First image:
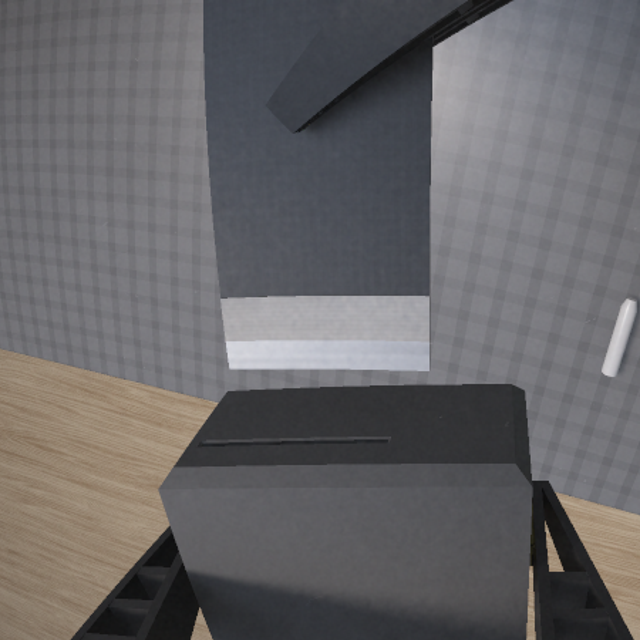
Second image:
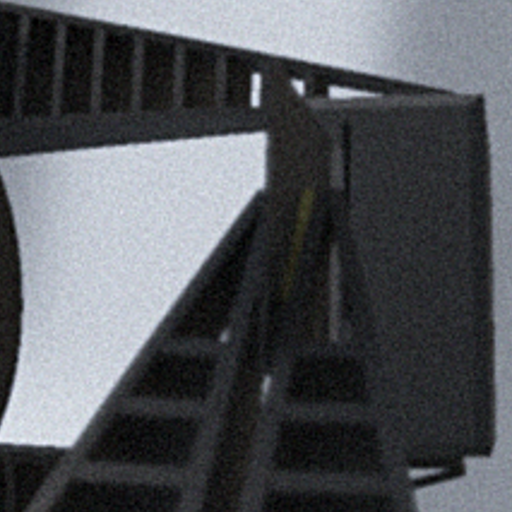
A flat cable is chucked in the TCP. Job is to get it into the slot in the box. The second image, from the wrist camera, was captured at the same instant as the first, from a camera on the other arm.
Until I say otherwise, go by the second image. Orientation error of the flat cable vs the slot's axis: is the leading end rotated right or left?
Left

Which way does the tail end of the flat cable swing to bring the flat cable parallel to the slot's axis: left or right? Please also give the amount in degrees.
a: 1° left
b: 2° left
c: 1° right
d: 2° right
b
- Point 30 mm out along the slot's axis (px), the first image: [257, 230]

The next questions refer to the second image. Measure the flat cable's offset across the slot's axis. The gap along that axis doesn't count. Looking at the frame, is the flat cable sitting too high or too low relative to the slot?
Too low

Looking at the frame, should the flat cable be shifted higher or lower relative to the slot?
Higher
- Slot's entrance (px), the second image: [347, 218]
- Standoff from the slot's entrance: 10.8 mm
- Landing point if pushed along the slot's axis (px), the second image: [350, 265]

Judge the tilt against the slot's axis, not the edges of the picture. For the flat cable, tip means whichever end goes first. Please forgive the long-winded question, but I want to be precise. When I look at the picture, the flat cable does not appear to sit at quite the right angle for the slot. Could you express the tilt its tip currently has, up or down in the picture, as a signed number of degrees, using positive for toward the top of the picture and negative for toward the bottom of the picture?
+2°
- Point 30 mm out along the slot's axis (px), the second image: [309, 181]
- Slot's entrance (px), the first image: [290, 441]
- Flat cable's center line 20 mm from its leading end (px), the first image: [317, 217]
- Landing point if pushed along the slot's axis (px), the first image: [336, 439]
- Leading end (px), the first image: [326, 368]
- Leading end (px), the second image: [338, 257]
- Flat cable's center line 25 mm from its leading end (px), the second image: [311, 241]

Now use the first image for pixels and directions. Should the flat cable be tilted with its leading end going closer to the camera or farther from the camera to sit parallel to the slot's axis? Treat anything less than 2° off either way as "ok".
ok

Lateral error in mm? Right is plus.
6.4 mm
